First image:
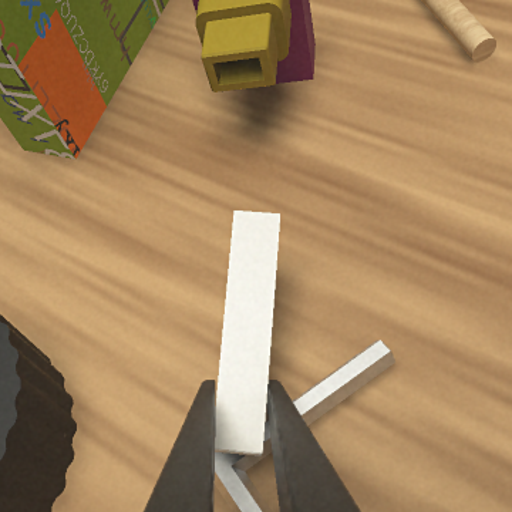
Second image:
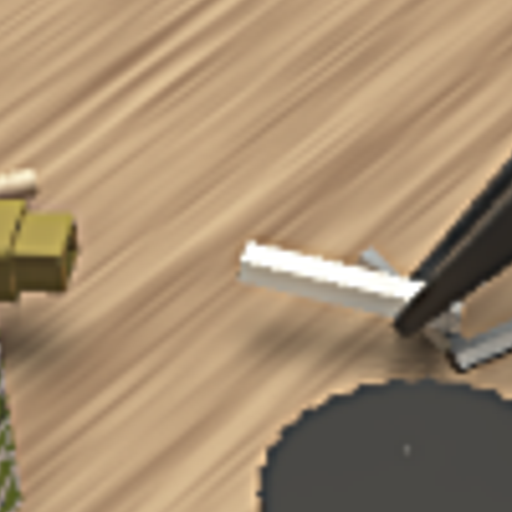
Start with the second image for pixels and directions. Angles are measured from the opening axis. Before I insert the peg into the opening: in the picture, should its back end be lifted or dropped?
Lifted

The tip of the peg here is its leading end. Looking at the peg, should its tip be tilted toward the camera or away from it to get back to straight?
away

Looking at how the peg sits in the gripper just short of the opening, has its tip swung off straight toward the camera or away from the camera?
Its tip has swung 5° toward the camera.

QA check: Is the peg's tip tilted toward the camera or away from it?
The tip is tilted 5° toward the camera.

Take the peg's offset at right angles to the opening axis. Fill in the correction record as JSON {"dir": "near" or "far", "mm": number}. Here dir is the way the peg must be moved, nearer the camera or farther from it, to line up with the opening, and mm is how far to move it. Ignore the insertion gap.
{"dir": "near", "mm": 6}

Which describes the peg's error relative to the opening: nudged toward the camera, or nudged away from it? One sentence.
It's nudged away from the camera.
